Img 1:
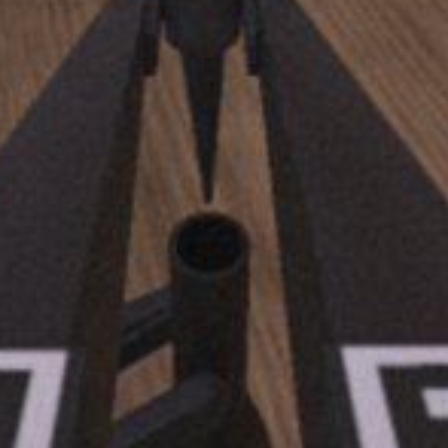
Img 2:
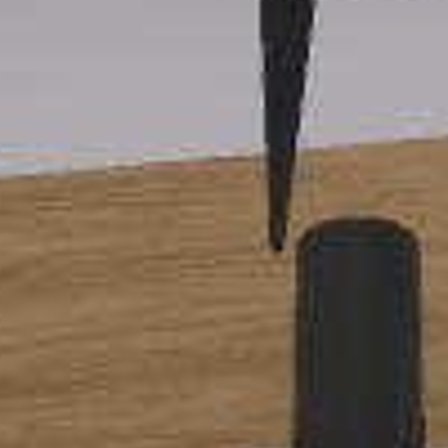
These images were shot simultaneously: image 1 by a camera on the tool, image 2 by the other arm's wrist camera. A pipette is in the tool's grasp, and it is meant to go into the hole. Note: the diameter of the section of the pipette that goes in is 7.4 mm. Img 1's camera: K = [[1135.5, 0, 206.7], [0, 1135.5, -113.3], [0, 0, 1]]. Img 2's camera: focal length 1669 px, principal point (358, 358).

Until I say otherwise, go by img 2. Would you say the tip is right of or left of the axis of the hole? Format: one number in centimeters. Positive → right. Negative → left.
-0.86
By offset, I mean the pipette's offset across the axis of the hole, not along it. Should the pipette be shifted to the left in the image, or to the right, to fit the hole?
It should be shifted to the right.
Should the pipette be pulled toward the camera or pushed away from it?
pulled
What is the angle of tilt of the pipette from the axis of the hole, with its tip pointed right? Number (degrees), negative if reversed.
-1
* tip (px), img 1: (207, 200)
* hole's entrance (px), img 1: (209, 244)
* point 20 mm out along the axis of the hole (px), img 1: (208, 160)
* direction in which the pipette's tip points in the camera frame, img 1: [0.02, 0.81, 0.59]
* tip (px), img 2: (276, 249)
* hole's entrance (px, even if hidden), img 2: (358, 248)
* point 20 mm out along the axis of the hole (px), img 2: (358, 89)
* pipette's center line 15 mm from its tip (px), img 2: (282, 128)
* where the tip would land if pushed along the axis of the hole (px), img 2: (276, 250)
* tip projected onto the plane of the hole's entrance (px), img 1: (207, 201)
